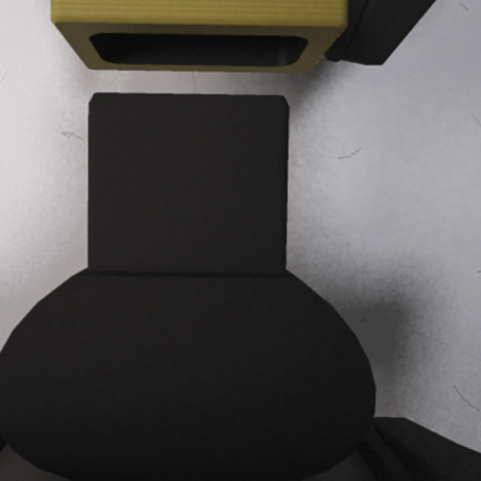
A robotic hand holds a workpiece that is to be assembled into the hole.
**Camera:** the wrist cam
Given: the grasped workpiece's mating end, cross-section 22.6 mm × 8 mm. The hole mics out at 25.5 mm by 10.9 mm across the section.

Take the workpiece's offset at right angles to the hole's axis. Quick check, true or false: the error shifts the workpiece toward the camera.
True
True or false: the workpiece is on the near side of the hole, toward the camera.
True
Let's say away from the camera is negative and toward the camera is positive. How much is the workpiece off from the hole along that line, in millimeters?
+2.1 mm
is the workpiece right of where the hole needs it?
no
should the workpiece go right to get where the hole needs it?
yes
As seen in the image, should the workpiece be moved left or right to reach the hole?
Right
